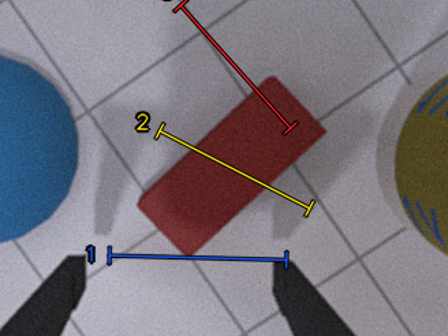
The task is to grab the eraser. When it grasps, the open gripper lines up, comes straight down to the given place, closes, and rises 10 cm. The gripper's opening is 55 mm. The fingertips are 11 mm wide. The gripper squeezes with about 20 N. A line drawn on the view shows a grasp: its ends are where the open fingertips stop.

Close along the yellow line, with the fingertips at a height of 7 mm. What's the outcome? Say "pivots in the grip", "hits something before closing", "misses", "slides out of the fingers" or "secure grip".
secure grip
